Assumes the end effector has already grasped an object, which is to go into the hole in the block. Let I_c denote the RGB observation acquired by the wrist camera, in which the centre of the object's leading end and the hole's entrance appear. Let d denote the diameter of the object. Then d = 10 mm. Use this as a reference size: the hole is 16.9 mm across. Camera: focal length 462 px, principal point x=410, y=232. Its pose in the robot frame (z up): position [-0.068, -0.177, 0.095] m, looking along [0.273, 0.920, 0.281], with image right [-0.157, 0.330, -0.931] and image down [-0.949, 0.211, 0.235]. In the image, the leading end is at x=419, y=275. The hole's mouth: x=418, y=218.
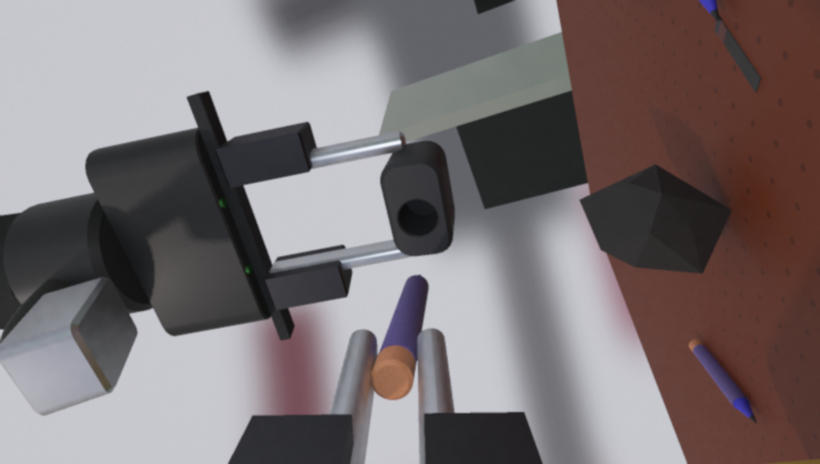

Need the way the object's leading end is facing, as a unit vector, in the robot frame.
[0.39, 0.91, 0.17]

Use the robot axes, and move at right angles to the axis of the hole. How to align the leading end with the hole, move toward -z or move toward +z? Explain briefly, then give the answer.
Move to the right ≈ -6.2 mm, along [-0.37, 0.34, -0.86]
Move away from the viewer ≈ -27.0 mm, along [-0.68, 0.53, 0.50]
z: -6.2 × -0.86 + -27.0 × 0.5 = -8.2 mm
=> -z

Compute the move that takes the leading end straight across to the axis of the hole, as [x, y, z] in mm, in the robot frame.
[20.7, -16.6, -8.2]

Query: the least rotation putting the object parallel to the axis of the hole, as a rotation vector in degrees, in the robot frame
[-5, 5, -16]

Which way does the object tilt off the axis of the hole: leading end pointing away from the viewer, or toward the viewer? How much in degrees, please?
Away, 17 degrees

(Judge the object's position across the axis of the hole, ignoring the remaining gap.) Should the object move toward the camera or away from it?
toward

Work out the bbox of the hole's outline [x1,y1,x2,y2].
[398, 200, 437, 236]

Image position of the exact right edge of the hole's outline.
x=437, y=223

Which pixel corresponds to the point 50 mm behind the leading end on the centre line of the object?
x=410, y=309

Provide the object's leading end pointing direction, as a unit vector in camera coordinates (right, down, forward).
[0.08, -0.14, 0.99]

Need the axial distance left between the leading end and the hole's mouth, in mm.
0.3 mm

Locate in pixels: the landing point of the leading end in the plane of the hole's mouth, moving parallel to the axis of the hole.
x=419, y=274

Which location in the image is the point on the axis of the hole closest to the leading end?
x=418, y=219
